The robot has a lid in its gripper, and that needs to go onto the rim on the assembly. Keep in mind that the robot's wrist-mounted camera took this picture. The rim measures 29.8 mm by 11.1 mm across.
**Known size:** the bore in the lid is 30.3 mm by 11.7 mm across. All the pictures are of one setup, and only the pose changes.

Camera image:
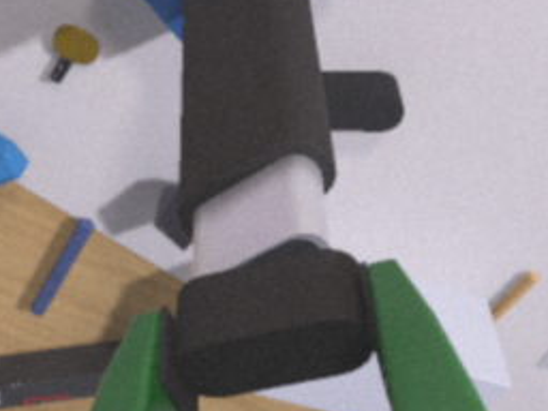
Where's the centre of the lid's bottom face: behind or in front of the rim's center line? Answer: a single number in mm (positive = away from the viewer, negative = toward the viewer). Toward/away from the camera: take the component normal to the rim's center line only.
-8.0
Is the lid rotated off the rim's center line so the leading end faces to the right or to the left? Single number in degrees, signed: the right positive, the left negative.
0
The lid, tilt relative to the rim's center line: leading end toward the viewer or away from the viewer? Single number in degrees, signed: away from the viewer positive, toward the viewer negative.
0
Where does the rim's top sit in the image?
(260, 276)
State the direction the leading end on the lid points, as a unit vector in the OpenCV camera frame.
[-0.01, -0.77, 0.63]

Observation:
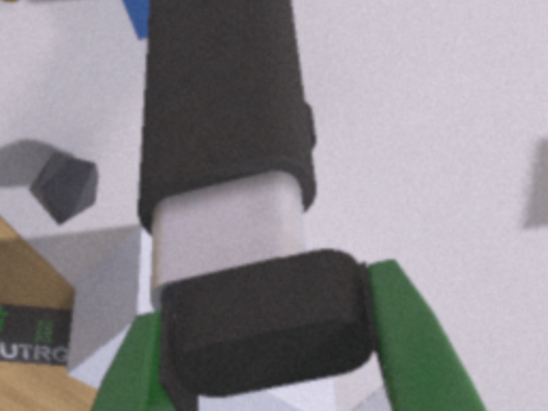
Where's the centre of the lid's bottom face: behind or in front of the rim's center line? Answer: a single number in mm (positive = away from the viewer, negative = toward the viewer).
-1.7
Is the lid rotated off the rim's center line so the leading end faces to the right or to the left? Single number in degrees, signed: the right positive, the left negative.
0
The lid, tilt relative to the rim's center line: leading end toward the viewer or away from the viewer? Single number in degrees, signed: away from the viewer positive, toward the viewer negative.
1
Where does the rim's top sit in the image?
(229, 290)
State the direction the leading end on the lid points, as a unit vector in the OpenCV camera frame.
[-0.01, -0.77, 0.63]

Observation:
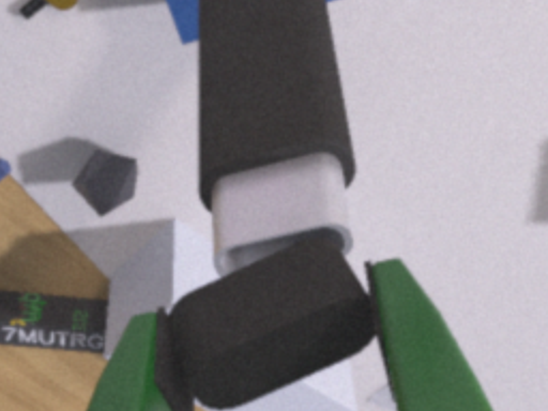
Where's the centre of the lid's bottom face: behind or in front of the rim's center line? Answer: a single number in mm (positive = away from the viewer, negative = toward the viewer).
-15.4
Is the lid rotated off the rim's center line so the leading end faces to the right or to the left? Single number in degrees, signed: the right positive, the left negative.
-16
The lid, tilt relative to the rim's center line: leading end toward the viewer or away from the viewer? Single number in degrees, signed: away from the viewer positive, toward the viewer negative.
3
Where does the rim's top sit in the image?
(282, 253)
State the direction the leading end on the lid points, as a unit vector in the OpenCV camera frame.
[-0.28, -0.69, 0.67]
